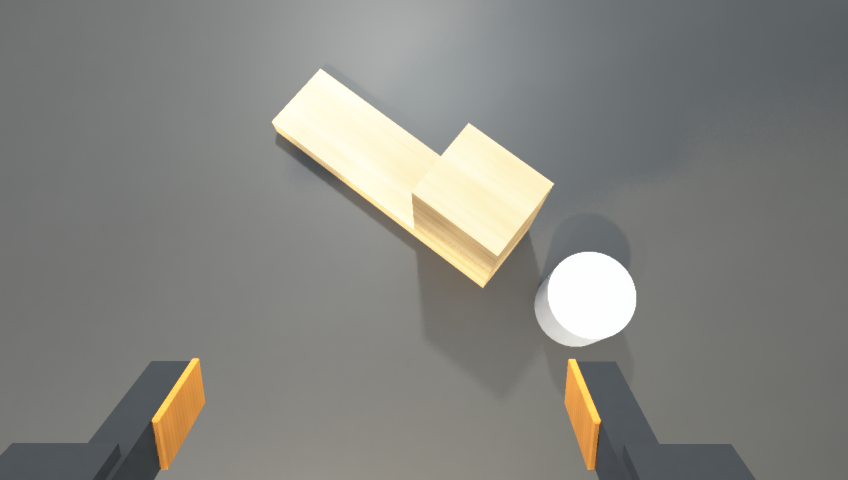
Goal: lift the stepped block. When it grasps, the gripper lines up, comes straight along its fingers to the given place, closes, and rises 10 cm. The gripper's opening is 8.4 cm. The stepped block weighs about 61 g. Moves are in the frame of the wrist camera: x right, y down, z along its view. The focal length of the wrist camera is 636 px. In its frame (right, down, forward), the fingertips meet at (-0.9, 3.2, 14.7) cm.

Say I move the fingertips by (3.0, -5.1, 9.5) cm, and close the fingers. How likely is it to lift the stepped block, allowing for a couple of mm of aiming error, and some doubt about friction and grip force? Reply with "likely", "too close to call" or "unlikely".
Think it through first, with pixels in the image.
Open fingertips: (369, 191) and (590, 191)
Their height above the table: 4.2 cm
Way in: clear.
The fingers overlap it by 2.6 cm from their tips.
Width at the pads: 4.9 cm
Once gripped, the pads press on it head-on.
Weight: about 61 g
Center of mass: (444, 194)
The pads can hold that.
Answer: likely

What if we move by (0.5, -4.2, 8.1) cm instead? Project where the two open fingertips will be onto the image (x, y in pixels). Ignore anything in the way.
(295, 213) and (529, 213)
